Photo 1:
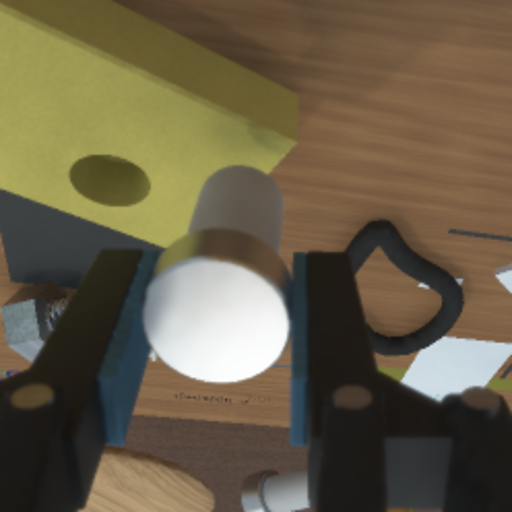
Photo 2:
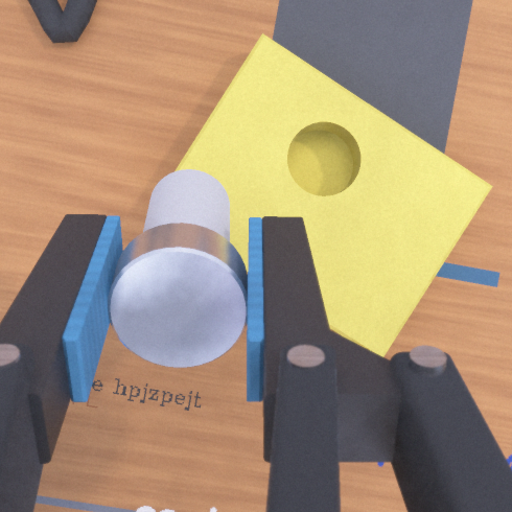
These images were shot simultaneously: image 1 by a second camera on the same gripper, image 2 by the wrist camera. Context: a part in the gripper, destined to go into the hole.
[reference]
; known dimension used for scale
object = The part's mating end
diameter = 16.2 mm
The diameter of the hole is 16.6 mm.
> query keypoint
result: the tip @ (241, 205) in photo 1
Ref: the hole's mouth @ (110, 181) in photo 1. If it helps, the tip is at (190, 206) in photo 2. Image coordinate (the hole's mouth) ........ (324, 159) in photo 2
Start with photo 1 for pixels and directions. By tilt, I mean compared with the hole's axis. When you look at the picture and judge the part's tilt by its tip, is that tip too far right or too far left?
The tip is too far right.

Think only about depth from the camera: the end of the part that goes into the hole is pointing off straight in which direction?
Away from the camera

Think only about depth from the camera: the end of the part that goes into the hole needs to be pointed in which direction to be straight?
Toward the camera

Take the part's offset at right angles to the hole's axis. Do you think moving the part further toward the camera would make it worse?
Yes

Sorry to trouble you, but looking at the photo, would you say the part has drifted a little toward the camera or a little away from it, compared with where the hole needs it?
toward
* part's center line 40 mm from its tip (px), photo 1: (217, 318)
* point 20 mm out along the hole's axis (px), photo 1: (96, 259)
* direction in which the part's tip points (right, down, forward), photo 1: [-0.01, -0.54, 0.84]
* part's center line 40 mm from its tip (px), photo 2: (179, 306)
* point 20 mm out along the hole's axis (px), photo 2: (334, 148)
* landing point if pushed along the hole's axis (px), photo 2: (194, 210)
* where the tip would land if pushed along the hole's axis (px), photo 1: (245, 146)
